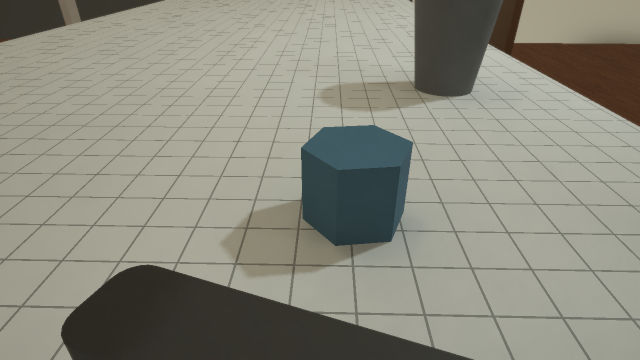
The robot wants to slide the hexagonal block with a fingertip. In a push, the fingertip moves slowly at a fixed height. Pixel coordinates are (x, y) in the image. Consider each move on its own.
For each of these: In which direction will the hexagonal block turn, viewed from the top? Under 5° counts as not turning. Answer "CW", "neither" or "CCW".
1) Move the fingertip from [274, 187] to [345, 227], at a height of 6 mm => CCW
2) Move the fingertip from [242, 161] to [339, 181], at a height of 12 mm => CW
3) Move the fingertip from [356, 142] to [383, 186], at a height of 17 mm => CW
